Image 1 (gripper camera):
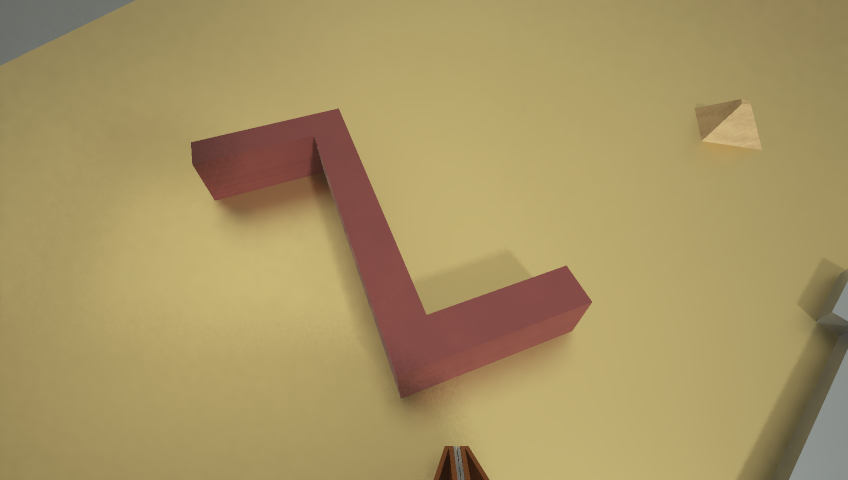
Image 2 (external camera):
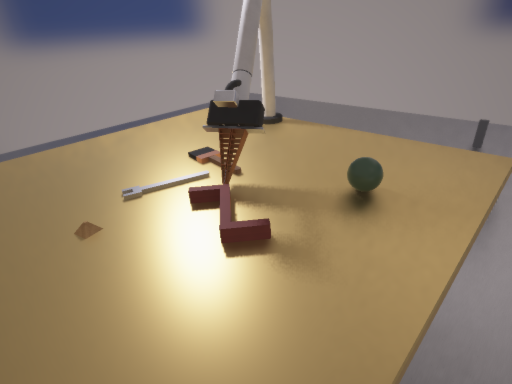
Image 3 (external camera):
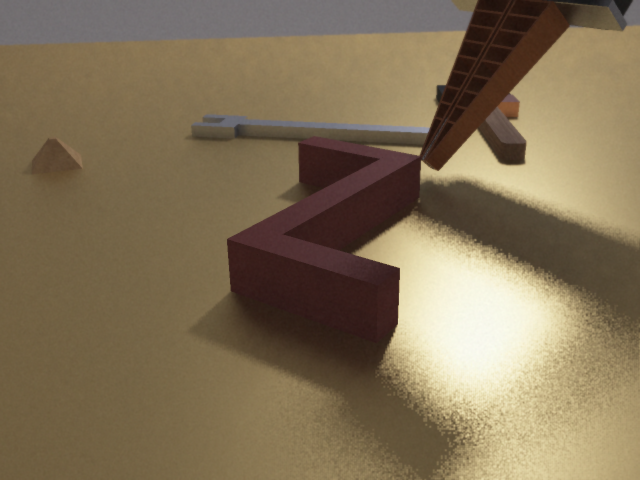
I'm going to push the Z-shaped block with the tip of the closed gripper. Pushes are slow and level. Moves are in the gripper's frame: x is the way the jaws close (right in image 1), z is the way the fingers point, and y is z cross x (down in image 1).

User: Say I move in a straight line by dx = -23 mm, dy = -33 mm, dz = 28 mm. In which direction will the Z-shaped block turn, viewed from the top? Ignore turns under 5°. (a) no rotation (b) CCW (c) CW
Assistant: a

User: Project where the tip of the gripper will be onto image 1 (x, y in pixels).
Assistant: [394, 344]

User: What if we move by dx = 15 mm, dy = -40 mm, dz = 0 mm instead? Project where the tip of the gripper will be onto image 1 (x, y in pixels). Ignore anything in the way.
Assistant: [502, 349]
